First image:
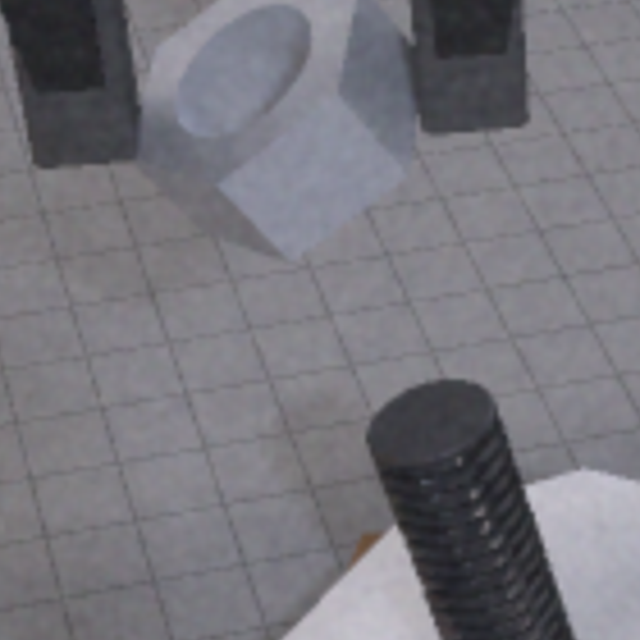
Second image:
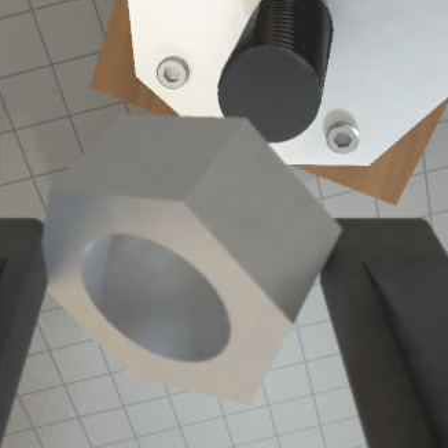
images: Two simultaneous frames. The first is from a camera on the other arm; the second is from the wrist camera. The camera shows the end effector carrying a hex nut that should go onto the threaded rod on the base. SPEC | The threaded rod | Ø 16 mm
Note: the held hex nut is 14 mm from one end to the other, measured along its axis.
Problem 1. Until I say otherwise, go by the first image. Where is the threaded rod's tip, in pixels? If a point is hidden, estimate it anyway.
[429, 418]
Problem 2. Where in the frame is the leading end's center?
[316, 151]
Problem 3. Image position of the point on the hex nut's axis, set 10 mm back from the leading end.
[262, 92]
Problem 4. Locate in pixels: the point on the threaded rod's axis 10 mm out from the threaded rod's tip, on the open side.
[404, 347]
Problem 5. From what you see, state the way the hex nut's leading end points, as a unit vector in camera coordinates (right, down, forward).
[0.52, 0.49, 0.70]
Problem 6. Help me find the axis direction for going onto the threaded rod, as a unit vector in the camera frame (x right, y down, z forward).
[0.28, 0.75, 0.60]
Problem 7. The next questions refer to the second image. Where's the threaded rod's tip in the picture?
[268, 96]
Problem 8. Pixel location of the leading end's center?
[213, 213]
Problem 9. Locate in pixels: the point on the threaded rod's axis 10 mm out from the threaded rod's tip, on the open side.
[259, 121]
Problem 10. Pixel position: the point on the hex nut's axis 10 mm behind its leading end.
[170, 275]
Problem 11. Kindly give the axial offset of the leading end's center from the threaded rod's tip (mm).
36.5 mm
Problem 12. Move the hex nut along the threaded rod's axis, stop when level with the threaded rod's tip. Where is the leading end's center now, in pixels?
[256, 99]
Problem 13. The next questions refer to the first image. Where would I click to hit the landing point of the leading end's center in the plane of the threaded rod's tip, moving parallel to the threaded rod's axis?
[415, 424]
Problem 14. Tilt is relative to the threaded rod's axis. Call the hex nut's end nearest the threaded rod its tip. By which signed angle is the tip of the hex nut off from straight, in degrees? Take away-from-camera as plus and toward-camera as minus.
+11°
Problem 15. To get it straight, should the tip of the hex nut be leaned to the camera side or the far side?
Lean it 11° to the camera side.
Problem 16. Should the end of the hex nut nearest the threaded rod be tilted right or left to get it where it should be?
left
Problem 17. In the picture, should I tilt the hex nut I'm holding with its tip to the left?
Yes
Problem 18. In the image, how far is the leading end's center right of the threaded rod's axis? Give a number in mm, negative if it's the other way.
-1.8
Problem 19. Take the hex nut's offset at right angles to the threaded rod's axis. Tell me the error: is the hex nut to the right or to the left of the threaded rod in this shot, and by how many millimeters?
To the left, 1.8 millimeters
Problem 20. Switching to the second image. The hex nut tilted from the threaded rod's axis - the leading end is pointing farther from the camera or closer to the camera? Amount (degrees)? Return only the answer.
closer, 18 degrees
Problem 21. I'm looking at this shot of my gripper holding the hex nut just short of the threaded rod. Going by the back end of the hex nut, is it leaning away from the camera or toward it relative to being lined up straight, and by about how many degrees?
Away from the camera, 18°
